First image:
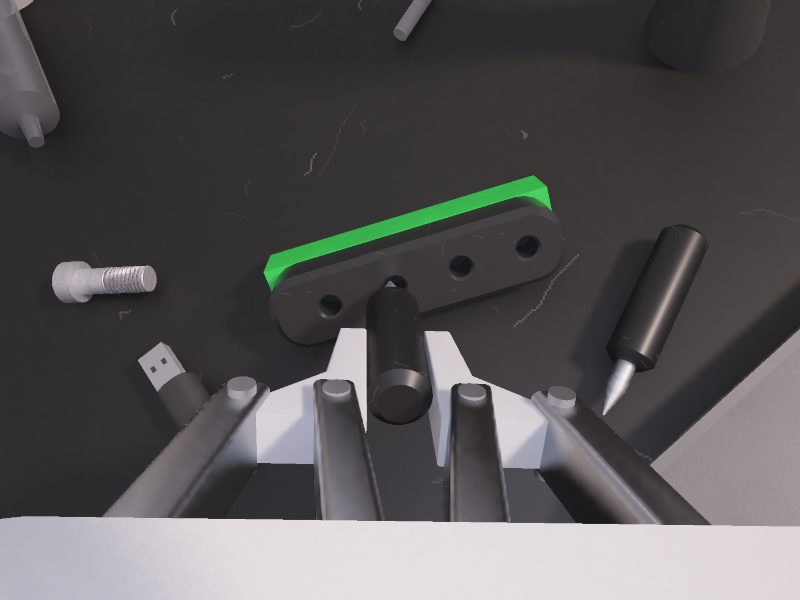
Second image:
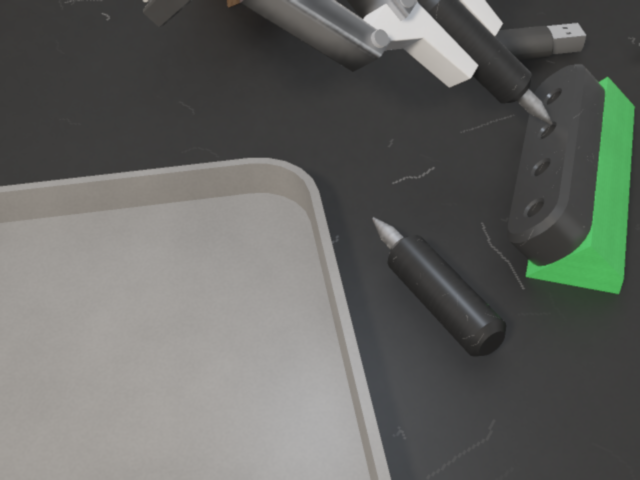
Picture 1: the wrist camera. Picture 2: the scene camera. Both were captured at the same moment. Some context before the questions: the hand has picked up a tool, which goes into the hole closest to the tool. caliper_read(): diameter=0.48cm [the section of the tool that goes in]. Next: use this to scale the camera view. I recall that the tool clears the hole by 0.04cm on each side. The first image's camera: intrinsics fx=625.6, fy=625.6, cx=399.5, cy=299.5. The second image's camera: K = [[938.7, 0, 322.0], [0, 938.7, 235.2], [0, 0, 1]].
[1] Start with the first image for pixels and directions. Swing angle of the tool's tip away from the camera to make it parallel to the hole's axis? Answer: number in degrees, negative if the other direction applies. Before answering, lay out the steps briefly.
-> If it were straight, the tool would be seen about 22° from end-on
It's seen about 24° from end-on
Its rear end leans 24 - 22 = 2° farther from the camera, so its tip points closer to the camera
Final answer: 2
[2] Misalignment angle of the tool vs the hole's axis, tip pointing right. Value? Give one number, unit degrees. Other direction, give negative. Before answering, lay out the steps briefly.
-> Tip at (389, 282)
50 mm back along its center line: (399, 393)
If it were straight, that would be at (400, 384)
The difference has a component of 2.1 px left
At about 5.57 px/mm, that's 2.1 / 5.57 = 0.4 mm
Its rear end leans asin(0.4 / 50) = 0° that way
Final answer: 0
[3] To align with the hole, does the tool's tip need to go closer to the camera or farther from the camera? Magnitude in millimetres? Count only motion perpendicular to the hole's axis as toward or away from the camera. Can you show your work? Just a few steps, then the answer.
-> The first image: tip at (389, 282), hole at (394, 287)
The second image: tip at (551, 123), hole at (546, 130)
Let g be the gap along the axis, d the offset away from the first image's camera, and s the offset to the right in the first image
s ≈ -1.2 mm
In the first image it looks -1.6 mm out along the axis: 0.38 g + 0.93 d + 0.01 s = -1.6
In the second image it looks 0.5 mm out along the axis: 0.91 g + 0.26 d - 0.33 s = 0.5
Solving: g = 0.7 mm, d = -2.0 mm
Final answer: farther, 2.0 mm
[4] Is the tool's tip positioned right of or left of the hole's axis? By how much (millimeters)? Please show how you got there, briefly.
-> Tip at (389, 282), hole at (394, 287)
Gap along the axis ≈ 0.7 mm
Pushed straight in, it lands at (389, 281)
Its miss has a component of 4.5 px left
Scale that way ≈ 3.94 px/mm
Offset = 4.5 / 3.94 = 1.1 mm
Final answer: left, 1.1 mm
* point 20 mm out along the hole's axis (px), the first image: (398, 321)
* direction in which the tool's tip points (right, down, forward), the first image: [-0.05, -0.43, 0.90]
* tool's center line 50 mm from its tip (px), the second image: (433, 6)
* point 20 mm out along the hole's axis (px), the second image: (503, 84)
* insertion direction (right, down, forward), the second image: [0.71, 0.62, 0.33]
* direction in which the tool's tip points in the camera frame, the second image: [0.73, 0.62, 0.30]
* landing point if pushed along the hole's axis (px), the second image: (553, 125)
